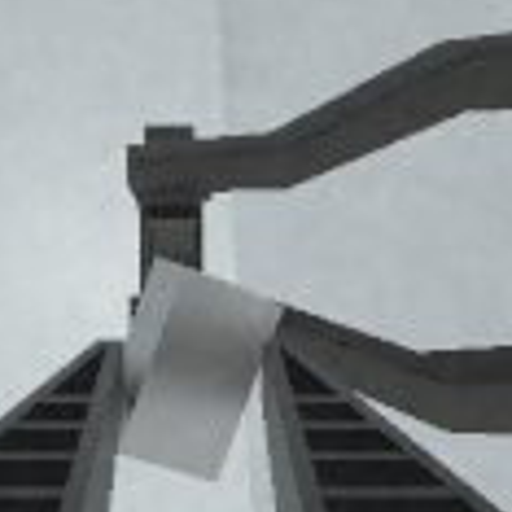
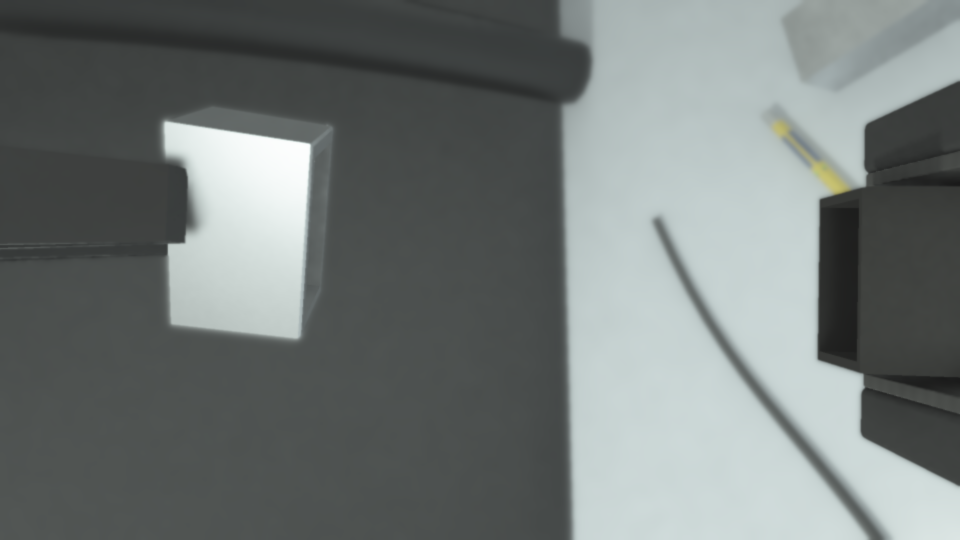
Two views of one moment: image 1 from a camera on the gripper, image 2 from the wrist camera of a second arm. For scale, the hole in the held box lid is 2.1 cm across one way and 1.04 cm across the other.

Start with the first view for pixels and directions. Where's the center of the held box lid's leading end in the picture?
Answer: (171, 354)
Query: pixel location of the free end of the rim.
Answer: (171, 271)
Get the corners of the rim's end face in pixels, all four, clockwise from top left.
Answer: (145, 219), (197, 219), (196, 321), (146, 322)
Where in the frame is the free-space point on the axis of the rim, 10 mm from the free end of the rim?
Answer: (171, 286)
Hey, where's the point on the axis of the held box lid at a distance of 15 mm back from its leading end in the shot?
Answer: (199, 378)
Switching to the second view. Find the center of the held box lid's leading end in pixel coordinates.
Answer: (317, 229)
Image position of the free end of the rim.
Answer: (837, 279)
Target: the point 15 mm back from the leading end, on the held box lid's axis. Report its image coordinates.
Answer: (196, 212)
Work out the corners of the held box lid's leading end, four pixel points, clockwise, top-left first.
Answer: (312, 144), (334, 125), (321, 292), (300, 339)
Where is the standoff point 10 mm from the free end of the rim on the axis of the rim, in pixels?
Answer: (748, 278)
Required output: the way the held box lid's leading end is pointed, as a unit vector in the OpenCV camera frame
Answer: [0.98, 0.13, 0.13]
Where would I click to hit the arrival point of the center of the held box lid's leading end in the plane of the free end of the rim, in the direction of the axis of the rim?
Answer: (837, 234)
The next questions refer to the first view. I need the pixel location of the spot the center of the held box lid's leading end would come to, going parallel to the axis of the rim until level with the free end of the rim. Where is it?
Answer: (170, 244)
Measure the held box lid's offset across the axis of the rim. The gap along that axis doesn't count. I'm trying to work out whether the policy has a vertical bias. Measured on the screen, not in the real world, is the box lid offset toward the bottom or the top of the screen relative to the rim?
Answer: Top
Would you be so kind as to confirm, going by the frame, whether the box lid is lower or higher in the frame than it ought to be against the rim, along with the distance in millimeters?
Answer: Higher, 5.3 mm
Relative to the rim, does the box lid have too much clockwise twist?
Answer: Yes.
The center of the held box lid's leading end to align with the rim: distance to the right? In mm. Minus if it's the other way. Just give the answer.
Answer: 0.3
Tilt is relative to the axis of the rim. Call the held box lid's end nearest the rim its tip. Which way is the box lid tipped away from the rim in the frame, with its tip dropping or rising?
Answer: dropping
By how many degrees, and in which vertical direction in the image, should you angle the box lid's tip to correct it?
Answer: 7° up
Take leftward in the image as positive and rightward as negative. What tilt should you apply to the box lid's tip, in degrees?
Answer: -14°
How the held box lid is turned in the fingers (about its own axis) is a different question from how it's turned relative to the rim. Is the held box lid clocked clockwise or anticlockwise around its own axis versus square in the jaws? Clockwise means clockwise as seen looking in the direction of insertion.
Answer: clockwise
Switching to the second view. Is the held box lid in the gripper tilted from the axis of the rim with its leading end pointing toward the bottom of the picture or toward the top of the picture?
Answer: down
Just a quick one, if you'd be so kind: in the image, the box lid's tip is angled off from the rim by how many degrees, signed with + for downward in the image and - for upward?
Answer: +7°
